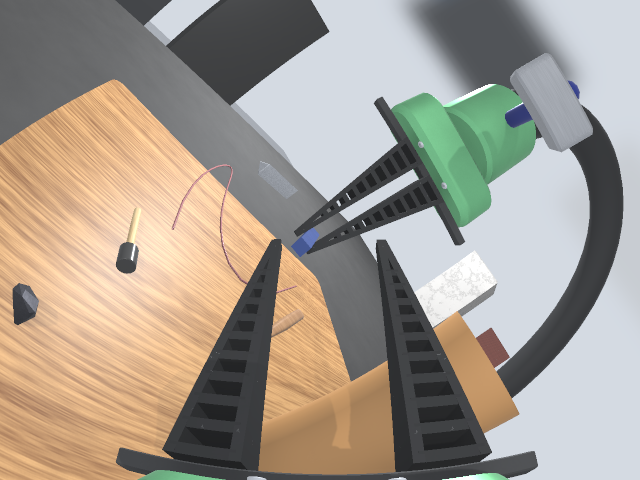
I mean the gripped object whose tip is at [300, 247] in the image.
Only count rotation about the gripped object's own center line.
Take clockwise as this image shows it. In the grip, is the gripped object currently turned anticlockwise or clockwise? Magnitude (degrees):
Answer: Anticlockwise, 9°
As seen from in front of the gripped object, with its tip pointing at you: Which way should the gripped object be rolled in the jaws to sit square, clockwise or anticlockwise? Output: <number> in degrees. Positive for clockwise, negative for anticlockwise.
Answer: +9
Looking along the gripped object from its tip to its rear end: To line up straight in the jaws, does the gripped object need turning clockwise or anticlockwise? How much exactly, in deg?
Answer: Clockwise, 9°
